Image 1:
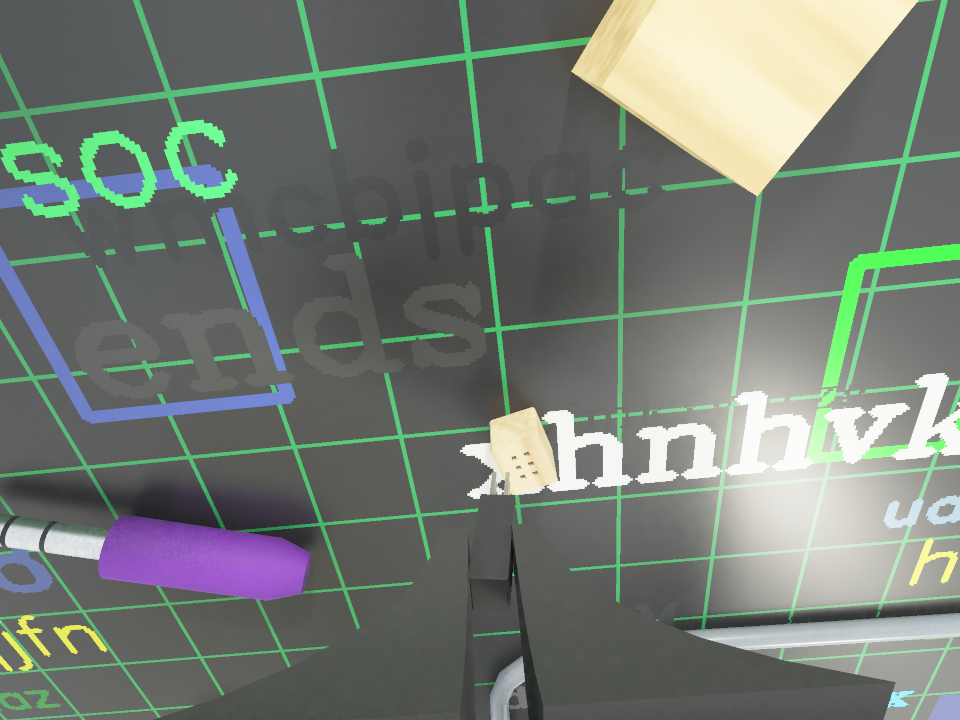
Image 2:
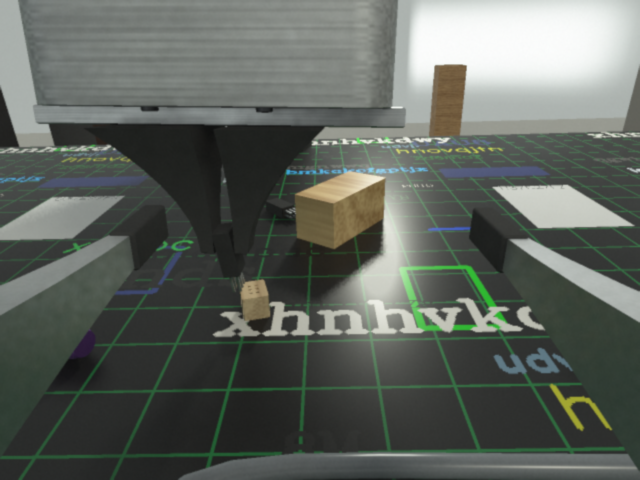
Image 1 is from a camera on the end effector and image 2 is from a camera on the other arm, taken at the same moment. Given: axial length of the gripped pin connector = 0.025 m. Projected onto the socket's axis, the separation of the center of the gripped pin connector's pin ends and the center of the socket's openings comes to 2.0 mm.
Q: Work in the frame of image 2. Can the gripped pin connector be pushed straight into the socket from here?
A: No. Tilt the gripped pin connector's back end 7 deg right, pivoting on its tip. Twist it 19 deg counterclockwise, as seen from its back end. Shift the gripped pin connector 5.0 mm right and 0.9 mm farther from the camera. Then slide it straight in.
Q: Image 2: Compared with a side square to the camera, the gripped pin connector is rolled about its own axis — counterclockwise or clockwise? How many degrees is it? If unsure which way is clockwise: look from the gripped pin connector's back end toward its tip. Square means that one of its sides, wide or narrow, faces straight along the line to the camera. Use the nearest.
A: Hard to tell from this view: somewhere between 25 deg clockwise and 4 deg counterclockwise. I'd look again from closer, or from another side.
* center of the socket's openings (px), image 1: (524, 466)
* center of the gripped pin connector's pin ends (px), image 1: (501, 483)
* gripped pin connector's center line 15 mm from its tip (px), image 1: (494, 546)
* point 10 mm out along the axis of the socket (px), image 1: (528, 503)
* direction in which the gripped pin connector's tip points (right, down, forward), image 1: [0.11, -0.54, 0.84]
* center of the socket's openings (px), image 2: (253, 289)
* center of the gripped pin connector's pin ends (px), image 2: (239, 287)
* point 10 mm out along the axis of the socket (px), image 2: (250, 265)
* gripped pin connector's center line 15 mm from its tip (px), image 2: (229, 251)
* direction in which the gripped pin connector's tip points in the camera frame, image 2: [0.15, 0.89, 0.44]
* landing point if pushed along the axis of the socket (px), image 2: (239, 292)
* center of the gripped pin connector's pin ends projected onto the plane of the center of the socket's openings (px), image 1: (501, 476)
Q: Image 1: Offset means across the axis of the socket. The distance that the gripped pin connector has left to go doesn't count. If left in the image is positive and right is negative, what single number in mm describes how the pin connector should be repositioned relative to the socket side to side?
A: -4.7 mm
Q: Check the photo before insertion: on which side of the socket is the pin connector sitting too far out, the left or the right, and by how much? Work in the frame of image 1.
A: The left, 4.7 mm
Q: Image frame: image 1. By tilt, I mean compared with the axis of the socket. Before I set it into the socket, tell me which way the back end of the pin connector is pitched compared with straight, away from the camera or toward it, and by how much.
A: Away from the camera by 2°
